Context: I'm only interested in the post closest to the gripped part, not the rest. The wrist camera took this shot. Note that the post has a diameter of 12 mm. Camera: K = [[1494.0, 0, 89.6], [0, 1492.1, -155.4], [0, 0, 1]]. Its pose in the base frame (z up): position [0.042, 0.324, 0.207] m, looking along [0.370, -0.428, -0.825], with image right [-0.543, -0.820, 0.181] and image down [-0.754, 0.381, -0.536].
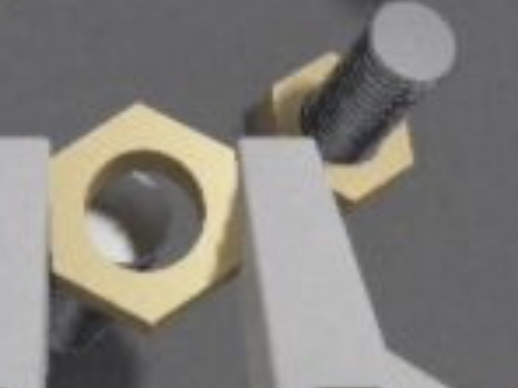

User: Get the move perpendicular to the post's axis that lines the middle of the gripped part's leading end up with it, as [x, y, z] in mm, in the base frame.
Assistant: [3.6, -1.6, 0.0]

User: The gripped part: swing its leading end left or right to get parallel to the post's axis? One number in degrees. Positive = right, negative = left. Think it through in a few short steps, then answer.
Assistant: Leading end at [141, 229]
10 mm back along its center line: [144, 209]
If it were straight, that would be at [162, 197]
The difference has a component of 17.3 px left
At about 9.61 px/mm, that's 17.3 / 9.61 = 1.8 mm
Its rear end leans asin(1.8 / 10) = 10° that way, so its leading end points right
Final answer: -10

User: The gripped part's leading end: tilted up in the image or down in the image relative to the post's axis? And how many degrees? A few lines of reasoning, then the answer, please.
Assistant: Leading end at [141, 229]
10 mm back along its center line: [144, 209]
If it were straight, that would be at [162, 197]
The difference has a component of 12.7 px down in the image
At about 9.51 px/mm, that's 12.7 / 9.51 = 1.3 mm
Its rear end leans asin(1.3 / 10) = 7° that way, so its leading end points up in the image
Final answer: Up, 7°

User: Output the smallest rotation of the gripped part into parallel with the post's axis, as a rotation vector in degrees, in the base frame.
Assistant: [13, 1, 0]

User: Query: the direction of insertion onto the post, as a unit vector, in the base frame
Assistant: [0.00, 0.00, -1.00]

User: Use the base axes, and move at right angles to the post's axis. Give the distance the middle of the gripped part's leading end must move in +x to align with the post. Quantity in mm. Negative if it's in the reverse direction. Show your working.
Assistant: Move right ≈ -0.7 mm, along [-0.55, -0.83, 0.00]
Move down in the image ≈ -3.9 mm, along [-0.83, 0.55, 0.00]
x: -0.7 × -0.55 + -3.9 × -0.83 = 3.6 mm
Final answer: 3.6

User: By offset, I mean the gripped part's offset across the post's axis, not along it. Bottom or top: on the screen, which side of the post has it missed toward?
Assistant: bottom

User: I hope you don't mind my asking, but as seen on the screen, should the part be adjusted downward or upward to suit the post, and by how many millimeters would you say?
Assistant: Upward, 3.9 mm

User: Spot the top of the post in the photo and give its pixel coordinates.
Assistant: [122, 214]

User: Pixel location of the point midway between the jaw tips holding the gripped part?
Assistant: [142, 193]

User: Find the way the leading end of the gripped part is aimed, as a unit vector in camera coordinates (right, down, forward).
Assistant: [0.00, 0.43, 0.90]

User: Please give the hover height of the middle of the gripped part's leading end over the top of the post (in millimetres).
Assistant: 6.9 mm

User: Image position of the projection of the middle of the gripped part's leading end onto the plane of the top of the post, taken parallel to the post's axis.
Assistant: [128, 248]
